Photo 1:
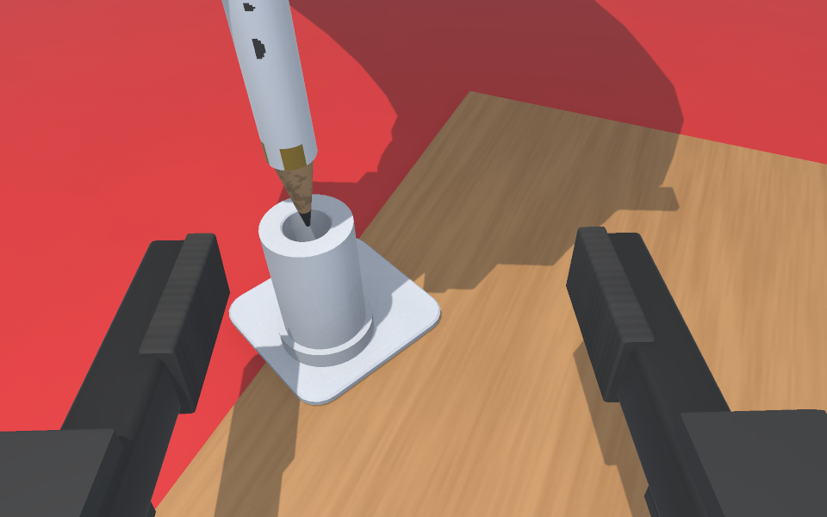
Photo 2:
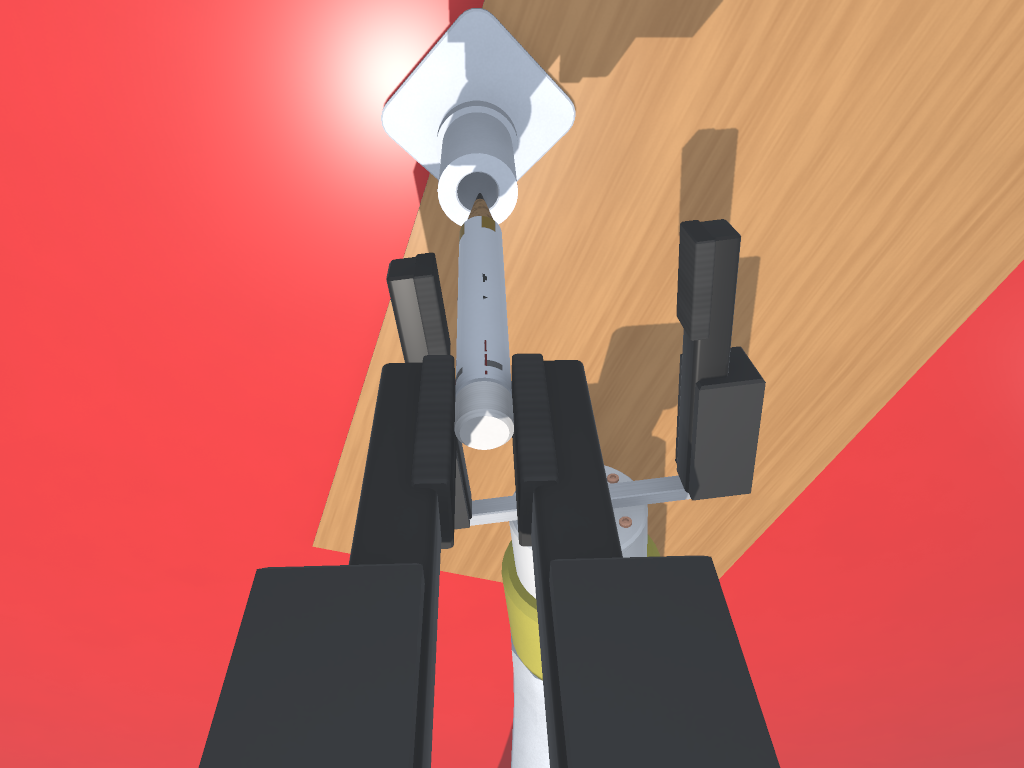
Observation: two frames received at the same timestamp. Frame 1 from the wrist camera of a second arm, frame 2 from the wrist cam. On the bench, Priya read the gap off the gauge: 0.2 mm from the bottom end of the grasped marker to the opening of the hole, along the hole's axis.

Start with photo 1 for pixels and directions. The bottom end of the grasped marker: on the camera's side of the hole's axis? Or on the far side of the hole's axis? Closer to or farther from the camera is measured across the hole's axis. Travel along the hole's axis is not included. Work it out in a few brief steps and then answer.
Photo 1: leading end at (308, 224), hole at (306, 224)
Photo 2: leading end at (479, 194), hole at (477, 192)
Let g be the gap along the axis, d the offset away from photo 1's camera, and s the offset to the right in photo 1
s ≈ 0.4 mm
In photo 1 it looks -0.3 mm out along the axis: 0.76 g + 0.65 d = -0.3
In photo 2 it looks 0.5 mm out along the axis: 0.4 g - 0.87 d - 0.3 s = 0.5
Solving: g = 0.2 mm, d = -0.6 mm
Final answer: Camera's side
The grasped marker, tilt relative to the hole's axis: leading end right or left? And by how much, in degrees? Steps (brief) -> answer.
Leading end at (308, 224)
50 mm back along its center line: (265, 43)
If it were straight, that would be at (269, 34)
The difference has a component of 5.5 px left
At about 5.24 px/mm, that's 5.5 / 5.24 = 1.0 mm
Its back end leans asin(1.0 / 50) = 1° that way, so its leading end points right
Final answer: Right, 1 degree
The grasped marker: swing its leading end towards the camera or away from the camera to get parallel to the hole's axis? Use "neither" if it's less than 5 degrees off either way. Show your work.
If it were straight, the grasped marker would be seen about 49° from end-on
It's seen about 46° from end-on
Its back end leans 49 - 46 = 3° towards the camera, so its leading end points away from the camera
Final answer: neither
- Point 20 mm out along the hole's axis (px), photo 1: (293, 159)
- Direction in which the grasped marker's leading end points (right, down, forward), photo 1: [0.03, 0.66, 0.75]
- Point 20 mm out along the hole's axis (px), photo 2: (478, 223)
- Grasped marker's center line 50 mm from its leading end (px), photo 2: (481, 292)
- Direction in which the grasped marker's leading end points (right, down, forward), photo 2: [-0.04, -0.68, 0.73]
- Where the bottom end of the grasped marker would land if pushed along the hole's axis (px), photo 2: (479, 194)
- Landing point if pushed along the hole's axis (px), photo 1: (308, 225)
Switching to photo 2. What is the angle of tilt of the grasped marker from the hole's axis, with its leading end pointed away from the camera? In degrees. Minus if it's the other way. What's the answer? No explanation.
-4
